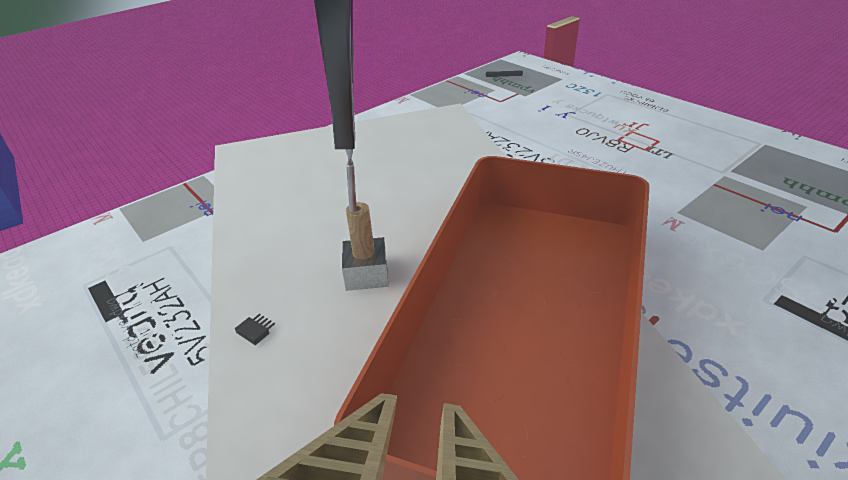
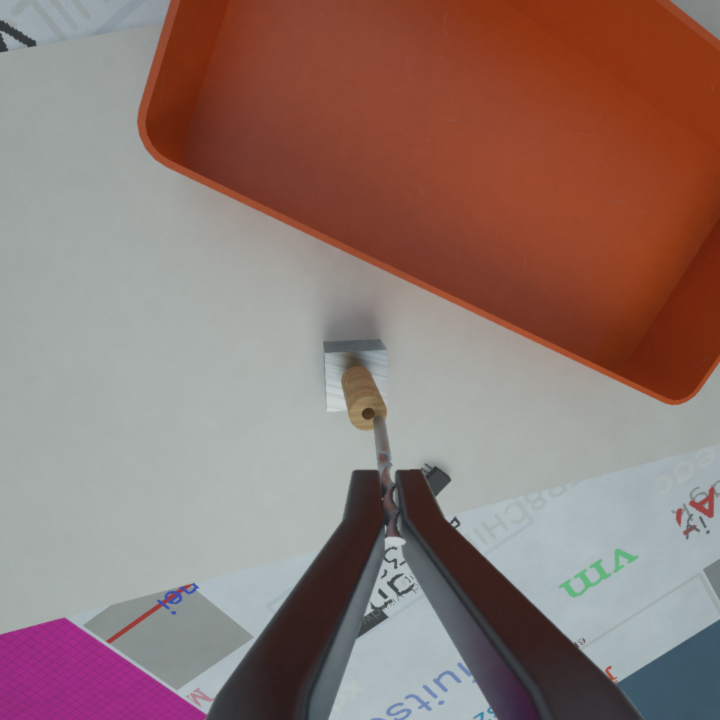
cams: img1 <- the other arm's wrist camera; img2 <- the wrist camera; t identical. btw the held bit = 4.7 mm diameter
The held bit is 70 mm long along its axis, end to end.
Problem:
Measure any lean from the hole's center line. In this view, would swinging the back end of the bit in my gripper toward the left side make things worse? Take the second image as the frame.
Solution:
Yes
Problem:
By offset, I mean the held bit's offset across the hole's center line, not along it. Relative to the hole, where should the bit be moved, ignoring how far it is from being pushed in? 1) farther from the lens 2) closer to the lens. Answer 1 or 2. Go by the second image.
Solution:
2
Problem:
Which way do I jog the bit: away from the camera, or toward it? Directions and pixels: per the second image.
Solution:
toward
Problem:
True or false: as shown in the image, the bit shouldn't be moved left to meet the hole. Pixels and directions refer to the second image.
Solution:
False
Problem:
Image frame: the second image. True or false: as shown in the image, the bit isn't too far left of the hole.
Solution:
True
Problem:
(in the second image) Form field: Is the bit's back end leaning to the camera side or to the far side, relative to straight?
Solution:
The back end leans 5.8° to the camera side.
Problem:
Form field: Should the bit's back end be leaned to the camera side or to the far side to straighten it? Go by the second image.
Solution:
The back end should be leaned 5.8° to the far side.
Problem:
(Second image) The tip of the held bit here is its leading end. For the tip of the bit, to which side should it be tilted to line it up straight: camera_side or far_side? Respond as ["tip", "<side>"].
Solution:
["tip", "camera_side"]
